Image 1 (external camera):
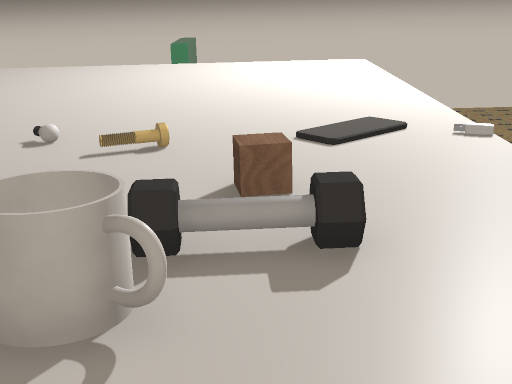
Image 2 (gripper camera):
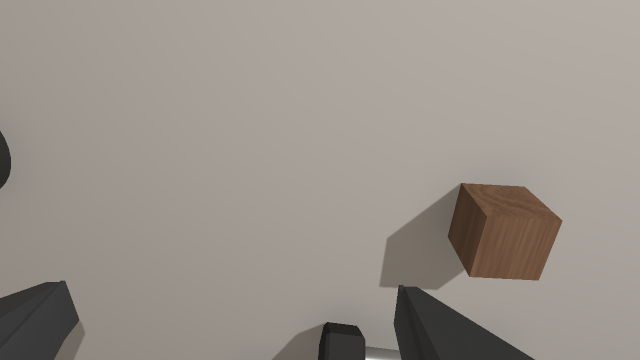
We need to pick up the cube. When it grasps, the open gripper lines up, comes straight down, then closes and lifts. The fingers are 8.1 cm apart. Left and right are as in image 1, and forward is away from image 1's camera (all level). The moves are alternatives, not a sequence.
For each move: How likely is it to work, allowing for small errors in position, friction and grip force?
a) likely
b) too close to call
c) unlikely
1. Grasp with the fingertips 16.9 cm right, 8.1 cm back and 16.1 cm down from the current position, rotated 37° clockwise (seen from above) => c
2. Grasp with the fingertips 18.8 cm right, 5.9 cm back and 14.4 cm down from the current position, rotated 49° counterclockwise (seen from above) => c
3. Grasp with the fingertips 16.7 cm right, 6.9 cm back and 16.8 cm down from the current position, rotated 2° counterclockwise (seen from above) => a
